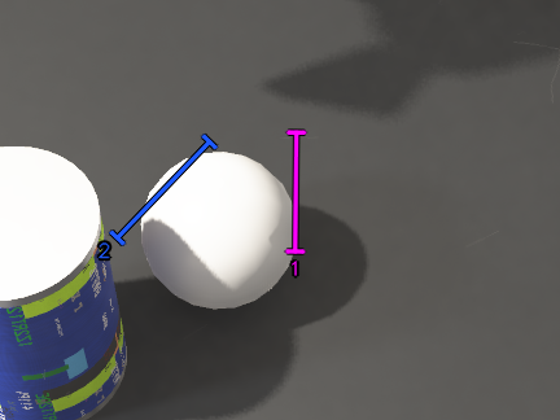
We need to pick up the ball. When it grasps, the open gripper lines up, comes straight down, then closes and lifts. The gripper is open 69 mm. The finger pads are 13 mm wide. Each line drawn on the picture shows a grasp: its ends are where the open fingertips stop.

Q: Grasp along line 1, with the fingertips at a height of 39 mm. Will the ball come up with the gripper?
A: No.
